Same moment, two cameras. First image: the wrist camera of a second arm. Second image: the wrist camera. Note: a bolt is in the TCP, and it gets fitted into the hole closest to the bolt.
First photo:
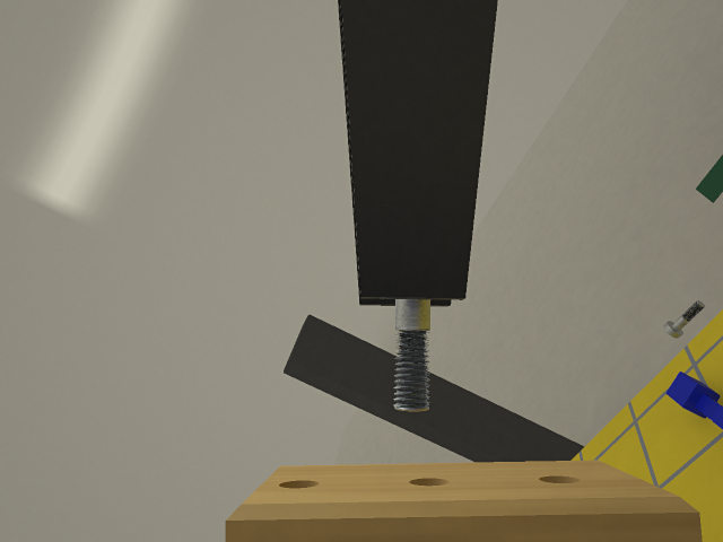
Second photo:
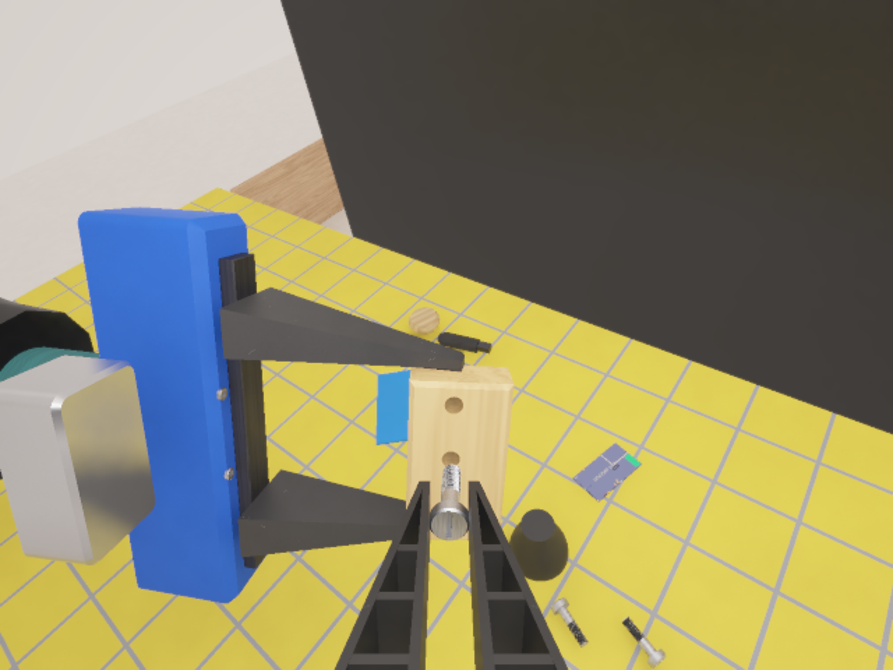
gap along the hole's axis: 11.5 mm
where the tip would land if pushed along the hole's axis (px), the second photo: (450, 453)
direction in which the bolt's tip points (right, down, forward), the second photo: [0.04, -0.34, 0.94]
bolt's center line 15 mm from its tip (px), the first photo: (412, 317)

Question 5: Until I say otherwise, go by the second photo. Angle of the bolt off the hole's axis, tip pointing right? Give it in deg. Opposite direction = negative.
4

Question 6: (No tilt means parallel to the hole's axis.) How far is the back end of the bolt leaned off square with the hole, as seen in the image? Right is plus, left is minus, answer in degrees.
-4°

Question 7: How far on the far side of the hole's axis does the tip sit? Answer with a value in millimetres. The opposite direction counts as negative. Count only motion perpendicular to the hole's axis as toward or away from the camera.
-2.5
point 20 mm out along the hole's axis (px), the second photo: (452, 493)

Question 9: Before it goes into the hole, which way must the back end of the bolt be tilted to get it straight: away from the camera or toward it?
The back end must be tilted 2° toward the camera.

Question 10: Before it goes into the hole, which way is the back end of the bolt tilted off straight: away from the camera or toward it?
The back end is tilted 2° away from the camera.
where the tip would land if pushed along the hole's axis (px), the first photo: (413, 482)
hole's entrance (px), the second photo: (450, 459)
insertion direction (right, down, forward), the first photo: [0.02, 0.99, -0.15]
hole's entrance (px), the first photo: (429, 481)
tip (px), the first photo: (411, 409)
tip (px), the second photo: (451, 471)

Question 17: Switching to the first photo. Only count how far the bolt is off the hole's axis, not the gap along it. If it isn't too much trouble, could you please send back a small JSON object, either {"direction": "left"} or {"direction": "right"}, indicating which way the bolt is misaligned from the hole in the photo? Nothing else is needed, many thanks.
{"direction": "left"}

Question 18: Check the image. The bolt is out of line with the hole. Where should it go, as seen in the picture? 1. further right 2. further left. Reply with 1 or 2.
1
